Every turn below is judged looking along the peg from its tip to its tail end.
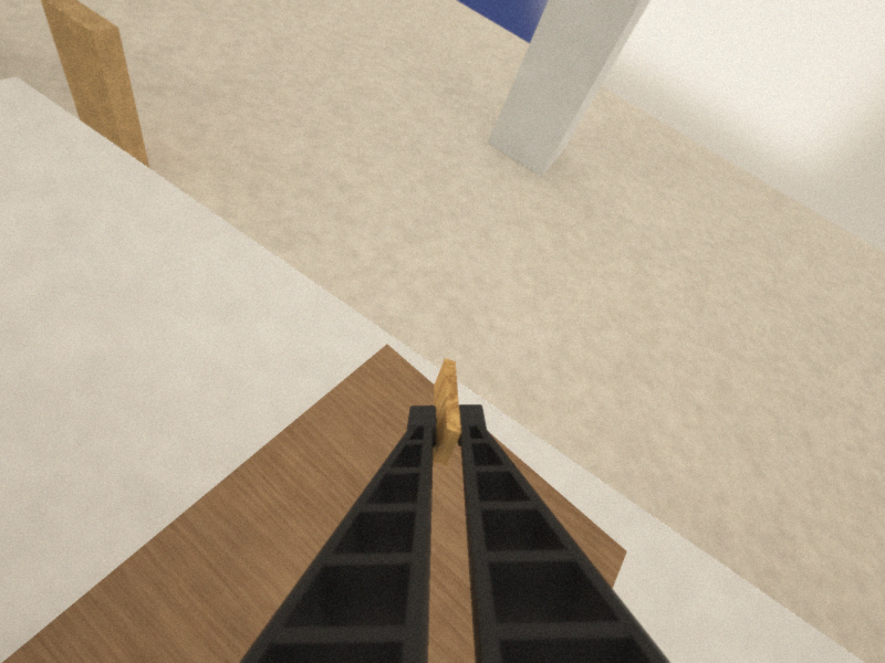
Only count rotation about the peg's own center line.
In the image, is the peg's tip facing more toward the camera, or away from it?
Away
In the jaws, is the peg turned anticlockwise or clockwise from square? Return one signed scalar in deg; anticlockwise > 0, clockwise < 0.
+21
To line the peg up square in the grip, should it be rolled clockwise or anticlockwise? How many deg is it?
21° clockwise
